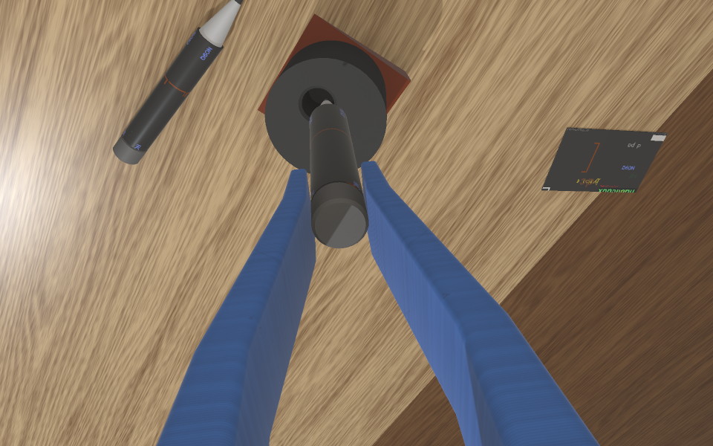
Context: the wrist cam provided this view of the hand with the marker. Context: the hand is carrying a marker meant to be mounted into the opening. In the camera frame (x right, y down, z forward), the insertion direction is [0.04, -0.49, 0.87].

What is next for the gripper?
Tilt the marker's back end 7° left and 3° away from the camera, pivoting on its leading end. Move the marker 3.2 mm left and 9.1 mm away from the camera. Then slide it straight in.
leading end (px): [325, 100]
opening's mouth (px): [317, 105]
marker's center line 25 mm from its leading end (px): [327, 116]
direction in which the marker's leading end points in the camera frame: [-0.08, -0.49, 0.87]
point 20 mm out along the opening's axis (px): [313, 116]
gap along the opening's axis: 16.7 mm
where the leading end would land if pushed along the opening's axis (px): [328, 91]
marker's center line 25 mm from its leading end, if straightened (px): [320, 116]
